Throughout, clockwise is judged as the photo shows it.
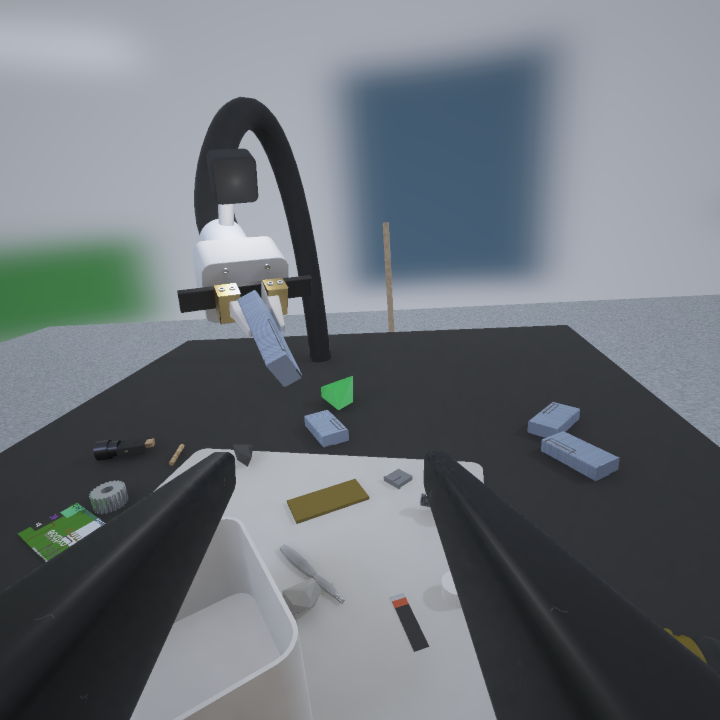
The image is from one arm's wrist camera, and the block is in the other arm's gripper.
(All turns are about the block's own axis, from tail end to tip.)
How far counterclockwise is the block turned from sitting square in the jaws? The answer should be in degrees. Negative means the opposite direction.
27
